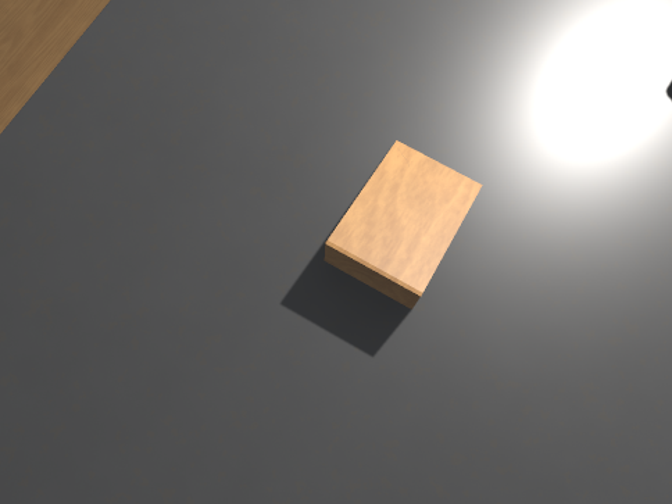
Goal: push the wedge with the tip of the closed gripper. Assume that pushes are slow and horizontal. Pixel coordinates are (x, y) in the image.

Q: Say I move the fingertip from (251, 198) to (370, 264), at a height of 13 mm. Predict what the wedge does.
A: It slides, and turns counterclockwise by about 45° (seen from above).
